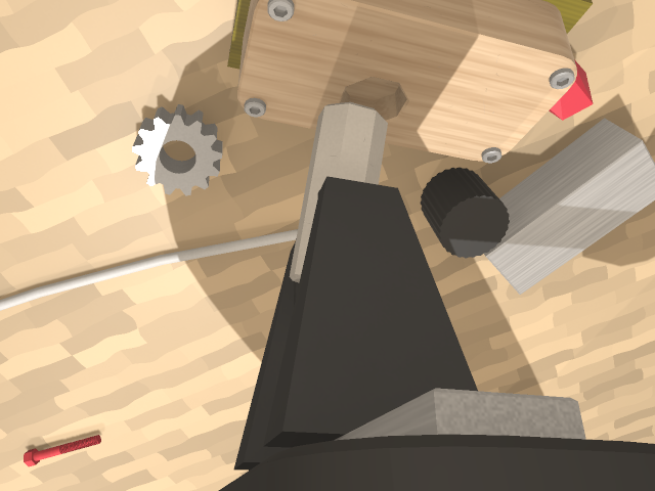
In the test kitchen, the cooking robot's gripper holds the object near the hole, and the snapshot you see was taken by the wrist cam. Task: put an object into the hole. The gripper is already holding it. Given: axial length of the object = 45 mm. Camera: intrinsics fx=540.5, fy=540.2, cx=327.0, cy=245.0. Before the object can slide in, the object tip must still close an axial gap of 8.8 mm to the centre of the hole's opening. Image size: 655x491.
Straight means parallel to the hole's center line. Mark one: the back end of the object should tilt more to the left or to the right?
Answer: right

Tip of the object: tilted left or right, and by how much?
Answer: Right by 11°

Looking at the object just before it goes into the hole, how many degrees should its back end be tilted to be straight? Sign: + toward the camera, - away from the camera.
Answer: +16°

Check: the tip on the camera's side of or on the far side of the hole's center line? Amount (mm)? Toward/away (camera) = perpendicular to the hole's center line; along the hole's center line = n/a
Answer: 5.2 mm to the camera's side

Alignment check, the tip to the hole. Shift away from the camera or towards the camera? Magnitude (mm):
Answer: 5.2 mm away
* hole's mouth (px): (373, 103)
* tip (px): (353, 116)
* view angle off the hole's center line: 47 degrees
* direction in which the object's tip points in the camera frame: [0.16, -0.97, 0.18]
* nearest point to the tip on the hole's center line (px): (374, 128)
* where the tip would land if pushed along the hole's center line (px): (352, 91)
